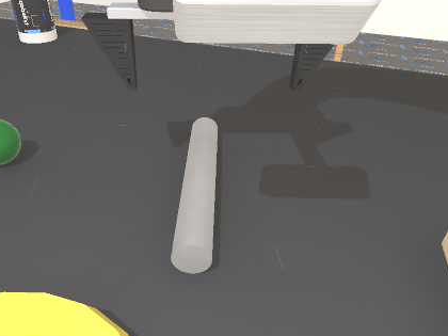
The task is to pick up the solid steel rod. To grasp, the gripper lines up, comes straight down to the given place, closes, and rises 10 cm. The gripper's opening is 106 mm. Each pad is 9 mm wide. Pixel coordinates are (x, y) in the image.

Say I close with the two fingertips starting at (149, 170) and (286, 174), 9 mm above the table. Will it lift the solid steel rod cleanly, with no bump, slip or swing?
Yes
